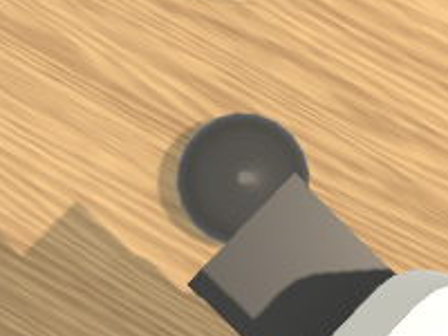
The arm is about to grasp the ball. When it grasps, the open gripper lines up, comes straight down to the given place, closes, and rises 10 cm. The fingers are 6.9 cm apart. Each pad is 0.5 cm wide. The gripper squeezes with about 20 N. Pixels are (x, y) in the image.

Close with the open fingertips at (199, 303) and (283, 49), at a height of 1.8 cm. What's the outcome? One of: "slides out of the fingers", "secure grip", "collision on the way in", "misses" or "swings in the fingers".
secure grip
